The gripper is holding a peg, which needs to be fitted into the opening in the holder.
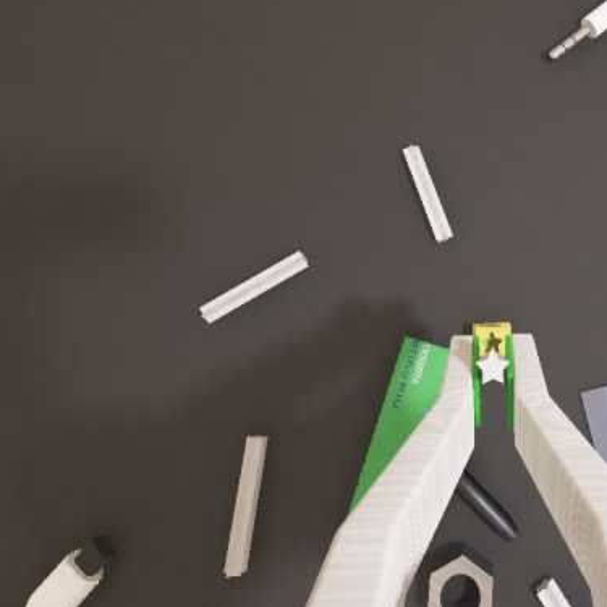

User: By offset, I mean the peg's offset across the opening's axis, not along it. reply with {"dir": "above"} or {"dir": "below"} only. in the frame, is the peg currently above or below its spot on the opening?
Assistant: {"dir": "below"}
